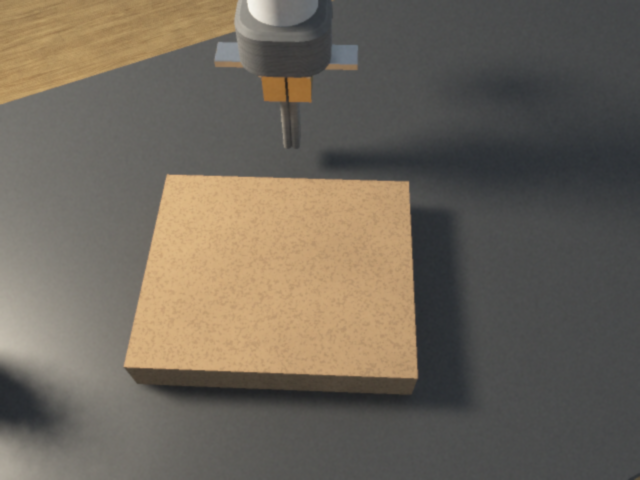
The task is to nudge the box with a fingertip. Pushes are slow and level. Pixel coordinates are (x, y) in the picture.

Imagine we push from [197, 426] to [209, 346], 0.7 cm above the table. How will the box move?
It slides, and turns clockwise by about 10° (seen from above).
